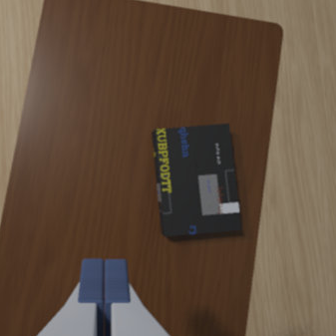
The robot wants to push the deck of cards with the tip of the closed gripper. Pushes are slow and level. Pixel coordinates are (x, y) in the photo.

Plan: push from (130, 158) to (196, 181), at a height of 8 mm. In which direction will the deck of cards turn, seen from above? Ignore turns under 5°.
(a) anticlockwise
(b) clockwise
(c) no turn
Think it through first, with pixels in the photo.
In the photo, it goes mostly right.
The center of mass is at (194, 179).
The push's line passes through the center of mass.
Pushing right, through the center of mass, slides it with almost no turn.
Answer: c
